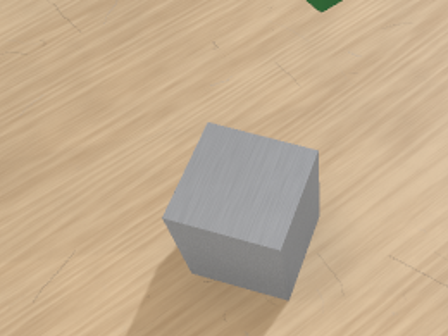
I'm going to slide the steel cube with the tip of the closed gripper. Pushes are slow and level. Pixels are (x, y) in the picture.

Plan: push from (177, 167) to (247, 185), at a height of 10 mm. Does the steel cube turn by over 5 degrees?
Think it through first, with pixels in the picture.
In the picture, it goes mostly right.
The center of mass is at (250, 216). Projected to the push's height, it's at (254, 233).
The push's line passes above the center of mass.
Pushing right, above the center of mass, turns it clockwise.
Answer: Yes.
